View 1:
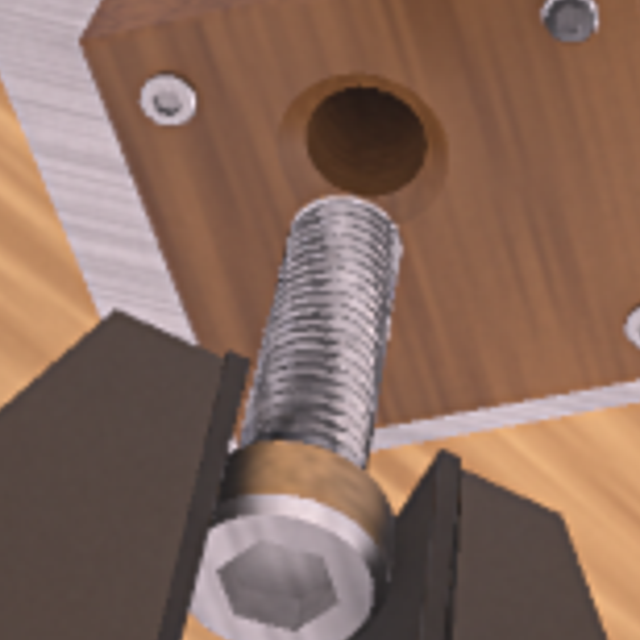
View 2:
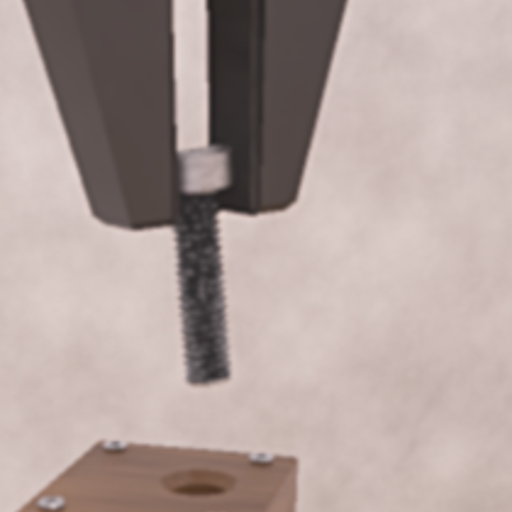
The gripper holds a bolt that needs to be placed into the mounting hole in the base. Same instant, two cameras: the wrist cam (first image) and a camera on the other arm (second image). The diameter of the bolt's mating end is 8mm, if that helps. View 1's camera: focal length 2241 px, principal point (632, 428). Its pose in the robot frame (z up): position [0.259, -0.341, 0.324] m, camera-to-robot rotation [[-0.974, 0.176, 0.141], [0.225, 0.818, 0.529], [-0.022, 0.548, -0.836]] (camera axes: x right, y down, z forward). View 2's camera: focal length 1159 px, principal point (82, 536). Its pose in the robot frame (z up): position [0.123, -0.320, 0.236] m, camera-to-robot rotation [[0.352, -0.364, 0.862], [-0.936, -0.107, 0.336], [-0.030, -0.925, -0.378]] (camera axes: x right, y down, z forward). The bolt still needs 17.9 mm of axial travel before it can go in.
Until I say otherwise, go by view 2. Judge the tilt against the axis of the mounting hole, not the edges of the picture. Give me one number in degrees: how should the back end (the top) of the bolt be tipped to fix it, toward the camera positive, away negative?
+2°
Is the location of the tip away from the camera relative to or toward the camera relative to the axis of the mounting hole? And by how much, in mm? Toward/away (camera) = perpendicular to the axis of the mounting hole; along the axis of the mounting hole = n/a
2.0 mm toward
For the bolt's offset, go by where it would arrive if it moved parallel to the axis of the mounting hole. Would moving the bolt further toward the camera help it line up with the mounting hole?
No
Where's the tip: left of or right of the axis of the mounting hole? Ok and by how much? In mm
1.4 mm right
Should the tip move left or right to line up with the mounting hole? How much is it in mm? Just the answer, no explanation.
1.4 mm left
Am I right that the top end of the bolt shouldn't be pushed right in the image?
No
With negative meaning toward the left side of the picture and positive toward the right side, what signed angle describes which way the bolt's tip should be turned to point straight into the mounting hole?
-5°
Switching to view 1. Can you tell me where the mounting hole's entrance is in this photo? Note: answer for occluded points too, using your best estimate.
(363, 153)
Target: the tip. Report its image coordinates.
(345, 240)
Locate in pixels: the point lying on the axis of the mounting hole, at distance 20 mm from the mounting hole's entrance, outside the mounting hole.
(327, 283)
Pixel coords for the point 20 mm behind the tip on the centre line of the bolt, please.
(310, 420)
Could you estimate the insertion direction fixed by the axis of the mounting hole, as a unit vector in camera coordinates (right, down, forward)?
[0.02, -0.55, 0.84]
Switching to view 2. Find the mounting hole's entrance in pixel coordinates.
(199, 482)
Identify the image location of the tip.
(208, 380)
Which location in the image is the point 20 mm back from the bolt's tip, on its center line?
(198, 253)
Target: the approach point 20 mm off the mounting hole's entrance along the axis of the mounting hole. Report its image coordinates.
(199, 364)
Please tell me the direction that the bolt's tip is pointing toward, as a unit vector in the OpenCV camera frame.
[0.12, 0.93, 0.34]
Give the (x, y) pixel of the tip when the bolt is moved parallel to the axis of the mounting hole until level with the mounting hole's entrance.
(207, 486)
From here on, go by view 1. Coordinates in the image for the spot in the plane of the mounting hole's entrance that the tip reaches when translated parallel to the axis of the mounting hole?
(376, 127)
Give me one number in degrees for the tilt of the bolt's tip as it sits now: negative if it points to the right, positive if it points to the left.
+2°
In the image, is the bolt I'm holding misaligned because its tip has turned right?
No
